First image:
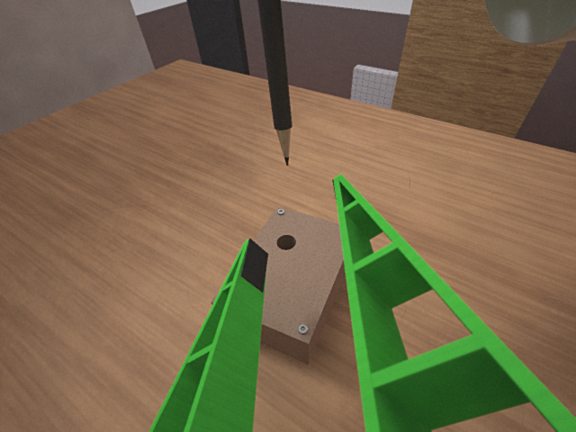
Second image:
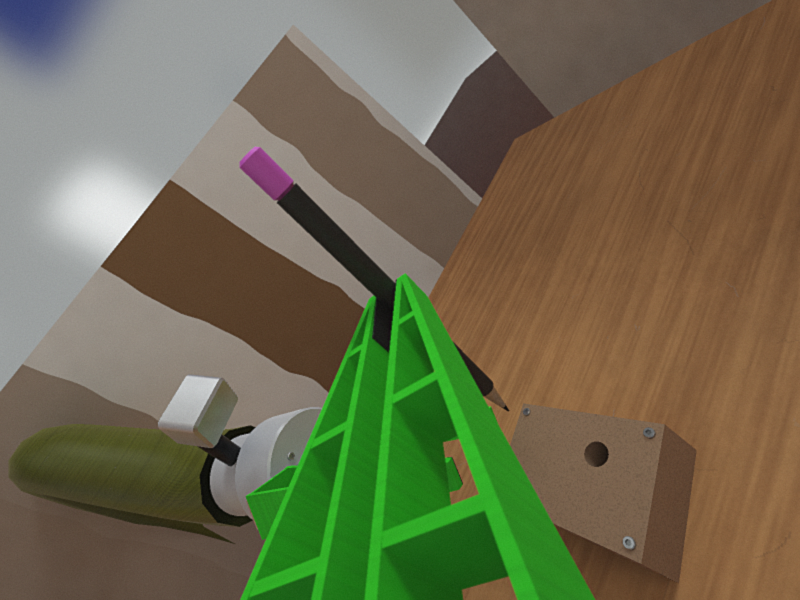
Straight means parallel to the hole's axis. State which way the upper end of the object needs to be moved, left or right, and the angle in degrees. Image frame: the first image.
Right, 2 degrees
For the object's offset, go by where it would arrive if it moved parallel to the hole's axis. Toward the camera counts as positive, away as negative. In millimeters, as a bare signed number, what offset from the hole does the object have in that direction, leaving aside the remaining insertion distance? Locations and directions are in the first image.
4
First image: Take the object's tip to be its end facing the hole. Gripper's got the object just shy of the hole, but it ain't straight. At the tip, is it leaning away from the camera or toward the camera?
Toward
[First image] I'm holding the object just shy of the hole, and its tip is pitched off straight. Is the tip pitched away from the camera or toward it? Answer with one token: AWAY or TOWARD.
TOWARD
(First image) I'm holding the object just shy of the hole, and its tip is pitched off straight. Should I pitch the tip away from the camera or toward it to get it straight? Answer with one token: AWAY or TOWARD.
AWAY
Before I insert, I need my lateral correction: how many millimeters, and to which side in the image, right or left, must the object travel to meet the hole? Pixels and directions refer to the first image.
4 mm, left
